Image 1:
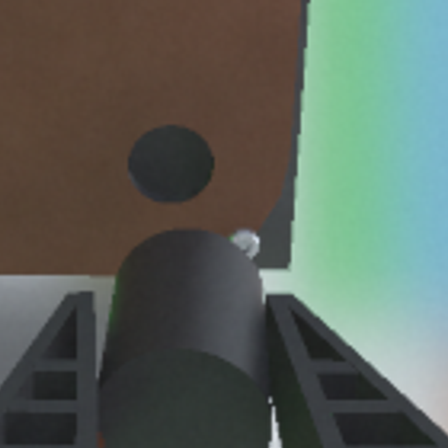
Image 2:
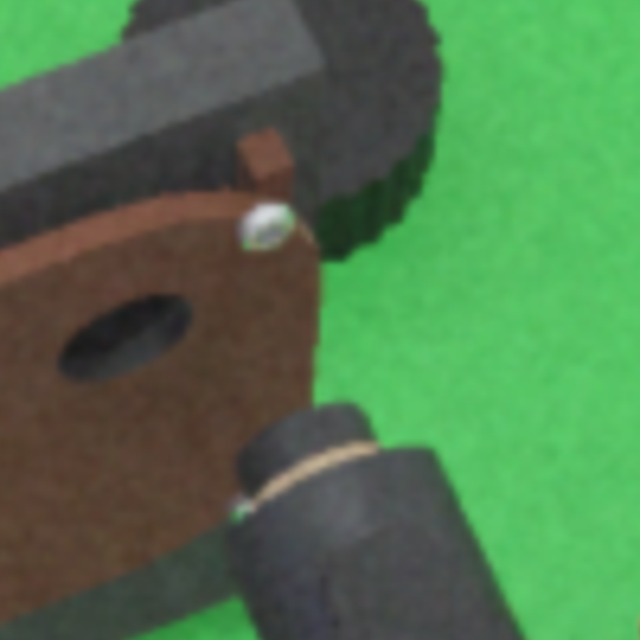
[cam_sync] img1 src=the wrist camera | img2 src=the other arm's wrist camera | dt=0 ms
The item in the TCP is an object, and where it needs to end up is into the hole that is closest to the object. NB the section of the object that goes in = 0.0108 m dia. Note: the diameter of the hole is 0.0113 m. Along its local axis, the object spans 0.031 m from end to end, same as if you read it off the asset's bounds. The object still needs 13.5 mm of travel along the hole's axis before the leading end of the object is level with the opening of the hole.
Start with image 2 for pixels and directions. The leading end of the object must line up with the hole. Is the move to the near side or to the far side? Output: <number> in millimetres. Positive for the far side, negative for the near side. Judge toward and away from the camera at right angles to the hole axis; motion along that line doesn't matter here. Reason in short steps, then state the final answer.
Image 2: tip at (297,436), hole at (125,338)
Image 1: tip at (189,271), hole at (170,165)
Let g be the gap along the axis, d the offset away from image 2's camera, and s the offset to the right in image 2
s ≈ 8.2 mm
In image 2 it looks 12.0 mm out along the axis: 0.9 g + 0.44 d - 0.01 s = 12.0
In image 1 it looks 1.0 mm across the axis (right is positive): -1.0 d + 0.09 s = 1.0
Solving: g = 13.6 mm, d = -0.3 mm
Final answer: +0.3

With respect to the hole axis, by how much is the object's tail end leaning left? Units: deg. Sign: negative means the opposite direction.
+2

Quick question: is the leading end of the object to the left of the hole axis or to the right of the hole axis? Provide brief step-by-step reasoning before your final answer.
Tip at (297,436), hole at (125,338)
Gap along the axis ≈ 13.5 mm
Pushed straight in, it lands at (222,288)
Its miss has a component of 109.1 px right
Scale that way ≈ 13.26 px/mm
Offset = 109.1 / 13.26 = 8.2 mm
Final answer: Right
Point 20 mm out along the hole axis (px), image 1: (178,237)
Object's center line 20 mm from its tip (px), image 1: (185,362)
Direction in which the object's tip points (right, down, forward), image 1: [0.10, -0.32, 0.94]
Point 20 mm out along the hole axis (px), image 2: (234,559)
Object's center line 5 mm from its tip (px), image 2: (324,494)
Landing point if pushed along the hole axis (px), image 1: (184,220)

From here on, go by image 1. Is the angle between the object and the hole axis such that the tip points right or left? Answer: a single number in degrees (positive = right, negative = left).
+5

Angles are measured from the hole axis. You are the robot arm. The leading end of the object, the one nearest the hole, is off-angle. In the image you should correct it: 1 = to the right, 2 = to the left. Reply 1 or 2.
2
